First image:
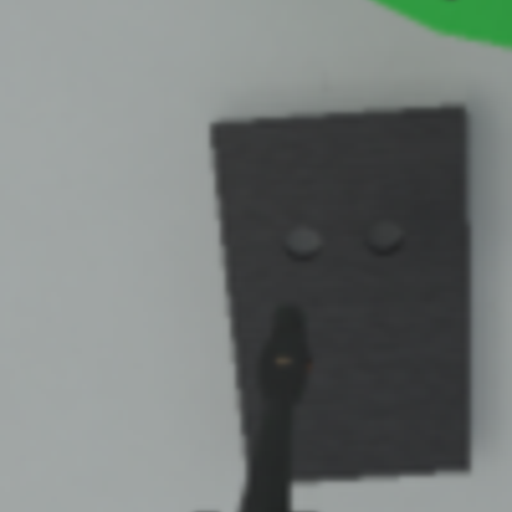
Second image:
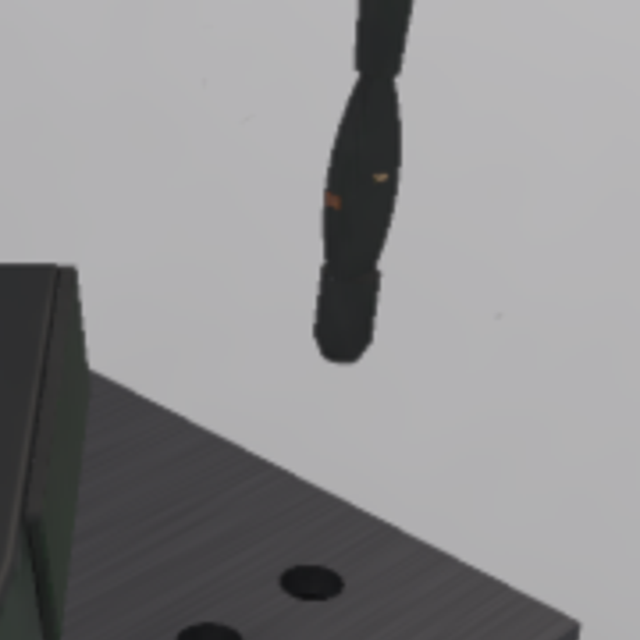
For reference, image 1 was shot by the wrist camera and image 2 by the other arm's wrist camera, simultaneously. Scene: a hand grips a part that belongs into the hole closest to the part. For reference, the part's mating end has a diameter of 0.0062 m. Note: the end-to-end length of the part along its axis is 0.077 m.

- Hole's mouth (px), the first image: [302, 245]
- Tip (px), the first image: [290, 313]
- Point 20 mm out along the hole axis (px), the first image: [303, 292]
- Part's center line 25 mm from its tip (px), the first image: [281, 388]
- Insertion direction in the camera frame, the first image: [0.03, -0.39, 0.92]
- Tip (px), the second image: [340, 355]
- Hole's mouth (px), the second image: [311, 582]
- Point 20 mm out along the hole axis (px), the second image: [325, 422]
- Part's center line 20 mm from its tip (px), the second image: [363, 175]
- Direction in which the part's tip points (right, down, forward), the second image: [-0.13, 0.90, 0.41]
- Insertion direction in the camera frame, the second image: [-0.10, 0.89, 0.45]
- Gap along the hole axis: 27 mm
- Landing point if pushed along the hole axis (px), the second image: [321, 573]
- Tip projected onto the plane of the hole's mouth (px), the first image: [291, 248]
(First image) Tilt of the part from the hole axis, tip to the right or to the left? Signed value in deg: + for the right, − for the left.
3
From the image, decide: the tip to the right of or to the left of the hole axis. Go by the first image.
Left
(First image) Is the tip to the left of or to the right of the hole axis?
Left
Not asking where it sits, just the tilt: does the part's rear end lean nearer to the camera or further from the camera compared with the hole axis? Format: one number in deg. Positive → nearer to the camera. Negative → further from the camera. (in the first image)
0
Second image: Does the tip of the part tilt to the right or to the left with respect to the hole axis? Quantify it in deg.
Left, 2°
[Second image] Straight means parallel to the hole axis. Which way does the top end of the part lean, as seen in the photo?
Right
